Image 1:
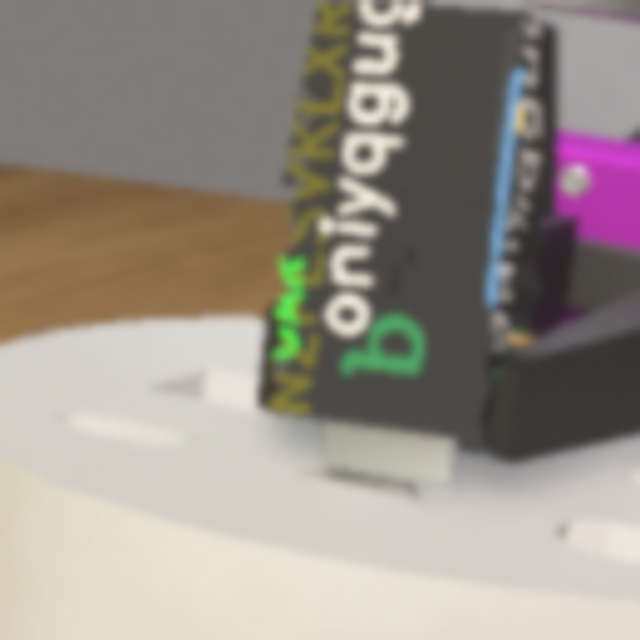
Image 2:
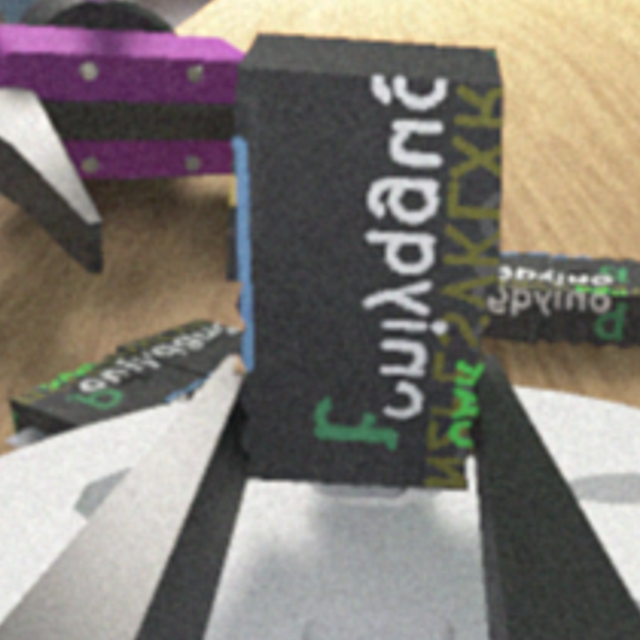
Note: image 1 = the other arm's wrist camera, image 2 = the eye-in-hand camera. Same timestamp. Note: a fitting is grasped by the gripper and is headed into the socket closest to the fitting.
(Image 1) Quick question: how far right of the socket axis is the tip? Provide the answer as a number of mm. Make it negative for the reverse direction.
3
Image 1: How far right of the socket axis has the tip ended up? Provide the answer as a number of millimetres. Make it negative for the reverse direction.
3
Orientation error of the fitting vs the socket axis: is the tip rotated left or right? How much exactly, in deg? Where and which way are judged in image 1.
1° right
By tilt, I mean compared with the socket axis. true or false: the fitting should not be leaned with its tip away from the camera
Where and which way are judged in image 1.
false
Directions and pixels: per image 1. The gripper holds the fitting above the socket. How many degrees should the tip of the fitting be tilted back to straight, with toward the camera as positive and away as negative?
-9°
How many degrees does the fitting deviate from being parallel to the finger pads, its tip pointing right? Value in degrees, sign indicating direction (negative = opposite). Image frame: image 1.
4
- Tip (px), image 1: (389, 475)
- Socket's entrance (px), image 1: (361, 480)
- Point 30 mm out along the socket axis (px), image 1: (392, 231)
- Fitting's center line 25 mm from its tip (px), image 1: (412, 264)
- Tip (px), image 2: (358, 484)
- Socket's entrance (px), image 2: (384, 491)
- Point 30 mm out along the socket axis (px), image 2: (378, 273)
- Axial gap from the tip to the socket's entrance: 1 mm
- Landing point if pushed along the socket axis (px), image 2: (358, 493)
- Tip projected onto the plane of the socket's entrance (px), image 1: (388, 485)
